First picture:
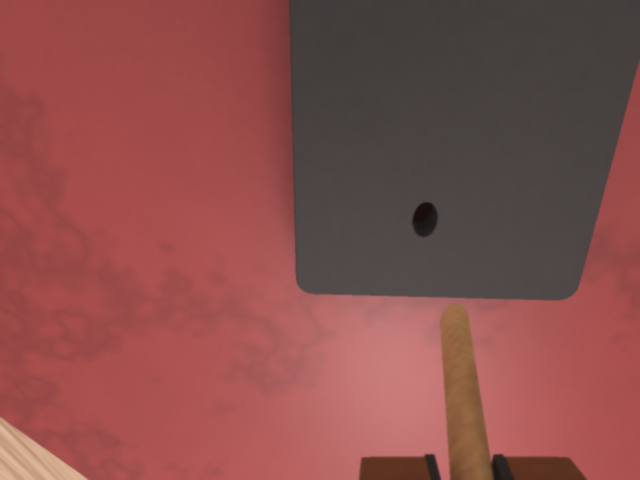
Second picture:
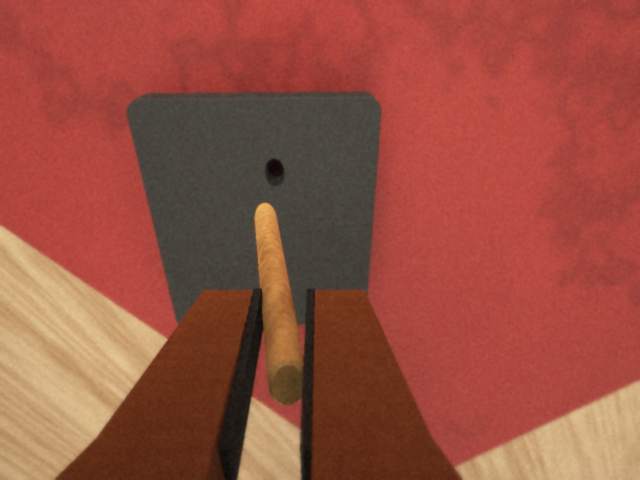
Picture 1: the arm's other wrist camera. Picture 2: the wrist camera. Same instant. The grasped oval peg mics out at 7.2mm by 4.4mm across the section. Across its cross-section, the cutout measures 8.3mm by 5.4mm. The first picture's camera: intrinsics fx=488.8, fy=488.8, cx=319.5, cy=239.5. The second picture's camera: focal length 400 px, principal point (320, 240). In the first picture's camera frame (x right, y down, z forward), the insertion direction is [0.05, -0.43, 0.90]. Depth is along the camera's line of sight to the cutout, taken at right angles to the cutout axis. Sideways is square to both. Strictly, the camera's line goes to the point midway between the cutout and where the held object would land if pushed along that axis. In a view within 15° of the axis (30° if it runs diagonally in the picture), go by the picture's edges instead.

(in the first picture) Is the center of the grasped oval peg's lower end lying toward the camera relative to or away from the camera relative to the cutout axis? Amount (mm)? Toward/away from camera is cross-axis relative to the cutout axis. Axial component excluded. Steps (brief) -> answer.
The first picture: leading end at (454, 320), cutout at (425, 219)
The second picture: leading end at (265, 218), cutout at (274, 173)
Let g be the gap along the axis, d the offset away from the first picture's camera, and s the offset to the right in the first picture
s ≈ -1.1 mm
In the first picture it looks 16.7 mm out along the axis: 0.42 g + 0.91 d + 0.01 s = 16.7
In the second picture it looks 9.3 mm out along the axis: 0.36 g - 0.78 d + 0.51 s = 9.3
Solving: g = 33.6 mm, d = 2.9 mm
Final answer: Away, 2.9 mm

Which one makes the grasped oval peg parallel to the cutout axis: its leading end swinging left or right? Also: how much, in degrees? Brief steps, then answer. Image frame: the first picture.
Leading end at (454, 320)
20 mm back along its center line: (464, 416)
If it were straight, that would be at (486, 415)
The difference has a component of 20.9 px left
At about 8.26 px/mm, that's 20.9 / 8.26 = 2.5 mm
Its back end leans asin(2.5 / 20) = 7° that way, so its leading end points right
Final answer: Left, 7 degrees

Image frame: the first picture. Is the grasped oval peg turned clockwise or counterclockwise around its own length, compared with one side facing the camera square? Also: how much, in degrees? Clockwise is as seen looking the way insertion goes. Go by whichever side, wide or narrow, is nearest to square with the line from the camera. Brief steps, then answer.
Across its leading end, its midline runs from (442, 319) to (465, 321)
Square to the camera, that would run from (442, 321) to (465, 319)
So it's rolled about 12° clockwise
Final answer: Clockwise, 12 degrees
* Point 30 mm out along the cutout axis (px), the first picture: (451, 292)
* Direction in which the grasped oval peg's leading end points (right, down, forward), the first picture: [0.18, -0.45, 0.88]
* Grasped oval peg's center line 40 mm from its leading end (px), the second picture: (285, 366)
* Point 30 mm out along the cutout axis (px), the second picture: (268, 223)
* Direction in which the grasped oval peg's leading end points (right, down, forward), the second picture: [-0.18, -0.48, 0.86]
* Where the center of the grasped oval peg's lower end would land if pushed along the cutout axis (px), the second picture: (273, 162)
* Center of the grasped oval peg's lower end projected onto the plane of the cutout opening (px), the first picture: (424, 232)
